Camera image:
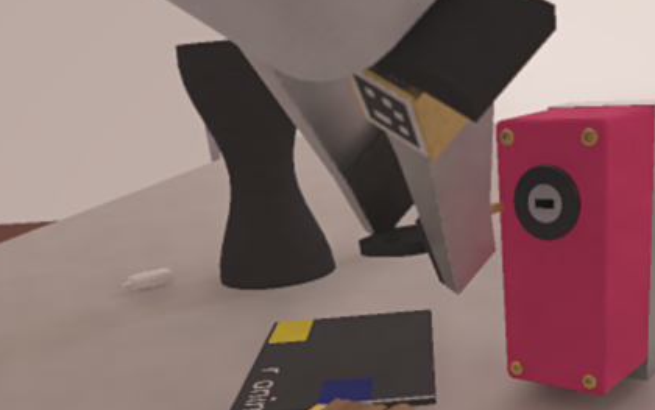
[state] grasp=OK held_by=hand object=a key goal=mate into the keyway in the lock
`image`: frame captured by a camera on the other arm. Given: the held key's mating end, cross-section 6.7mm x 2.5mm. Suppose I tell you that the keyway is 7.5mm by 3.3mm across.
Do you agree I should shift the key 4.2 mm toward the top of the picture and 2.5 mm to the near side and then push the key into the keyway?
Not yet. That move goes the wrong way. Roll the key 4° clockwise, as seen from its tail end. Move the key 4.2 mm toward the bottom of the picture and 2.5 mm to the near side. Then guide it straight in.
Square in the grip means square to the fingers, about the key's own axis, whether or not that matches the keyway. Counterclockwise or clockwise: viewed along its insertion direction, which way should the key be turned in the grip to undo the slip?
It should be turned clockwise in the grip.
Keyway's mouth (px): [544, 203]
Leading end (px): [500, 206]
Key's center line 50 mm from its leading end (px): [402, 242]
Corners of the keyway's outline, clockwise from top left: [534, 198], [554, 199], [554, 209], [535, 208]
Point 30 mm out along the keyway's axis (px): [496, 222]
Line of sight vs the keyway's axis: 32°
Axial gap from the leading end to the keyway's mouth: 21.1 mm
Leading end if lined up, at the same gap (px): [511, 216]
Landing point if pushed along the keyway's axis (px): [534, 193]
